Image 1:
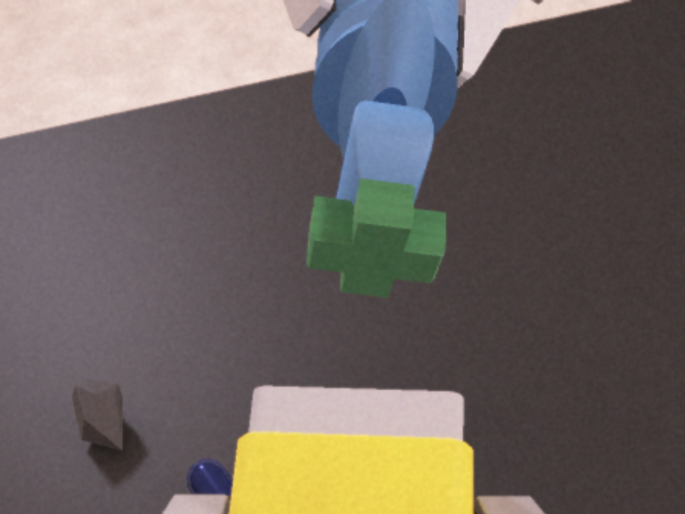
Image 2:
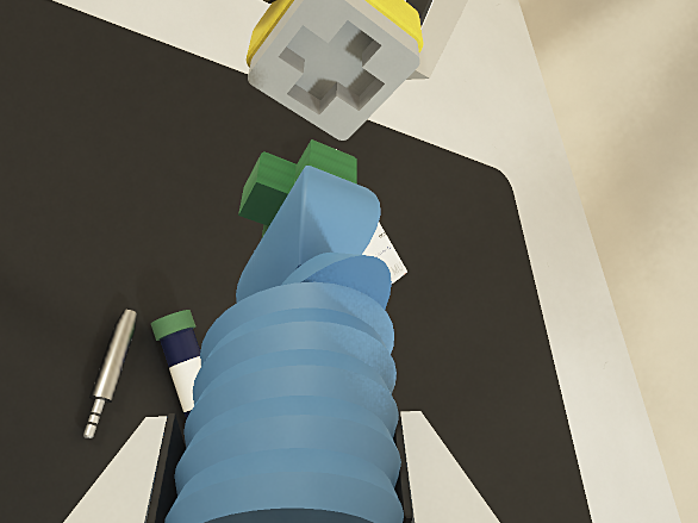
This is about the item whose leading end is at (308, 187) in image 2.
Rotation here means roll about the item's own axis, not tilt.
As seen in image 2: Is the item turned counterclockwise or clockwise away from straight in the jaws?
Clockwise

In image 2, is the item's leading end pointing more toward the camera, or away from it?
Away

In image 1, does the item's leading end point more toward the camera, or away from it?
Toward

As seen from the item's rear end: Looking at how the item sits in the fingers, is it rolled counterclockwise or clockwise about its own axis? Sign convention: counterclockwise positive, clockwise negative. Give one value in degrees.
-26

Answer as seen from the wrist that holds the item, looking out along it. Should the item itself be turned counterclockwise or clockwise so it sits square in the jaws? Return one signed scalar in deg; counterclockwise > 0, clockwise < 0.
+26

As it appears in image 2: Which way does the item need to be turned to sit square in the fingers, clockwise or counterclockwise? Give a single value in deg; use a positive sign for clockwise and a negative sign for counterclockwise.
-26
